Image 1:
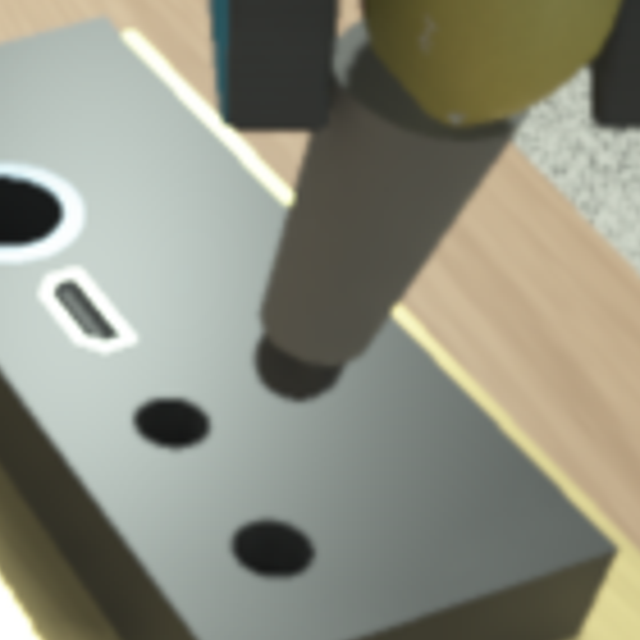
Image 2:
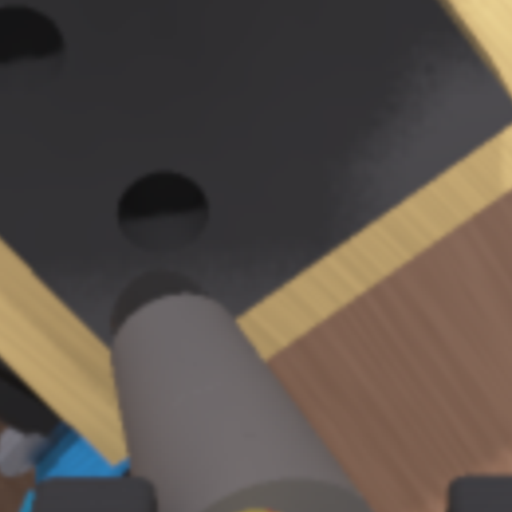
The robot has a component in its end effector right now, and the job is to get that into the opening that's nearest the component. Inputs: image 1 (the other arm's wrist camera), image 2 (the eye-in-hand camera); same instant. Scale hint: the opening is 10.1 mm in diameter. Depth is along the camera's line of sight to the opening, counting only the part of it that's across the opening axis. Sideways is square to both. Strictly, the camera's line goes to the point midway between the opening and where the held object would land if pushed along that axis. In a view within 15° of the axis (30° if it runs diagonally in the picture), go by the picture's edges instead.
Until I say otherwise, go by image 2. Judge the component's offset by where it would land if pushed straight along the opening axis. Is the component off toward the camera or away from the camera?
toward the camera
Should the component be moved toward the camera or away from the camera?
away from the camera
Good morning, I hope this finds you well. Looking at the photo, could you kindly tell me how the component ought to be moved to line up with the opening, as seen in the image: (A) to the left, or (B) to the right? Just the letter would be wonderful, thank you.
B
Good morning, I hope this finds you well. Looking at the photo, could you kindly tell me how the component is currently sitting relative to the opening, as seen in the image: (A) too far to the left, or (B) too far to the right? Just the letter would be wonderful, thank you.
A
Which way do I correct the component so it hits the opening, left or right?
right
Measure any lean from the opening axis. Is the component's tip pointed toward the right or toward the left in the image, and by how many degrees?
Toward the left, 8°
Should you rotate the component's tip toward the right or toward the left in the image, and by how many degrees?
Toward the right, 8°
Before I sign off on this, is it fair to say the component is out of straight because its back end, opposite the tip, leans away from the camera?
Yes
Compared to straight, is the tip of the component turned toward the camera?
Yes
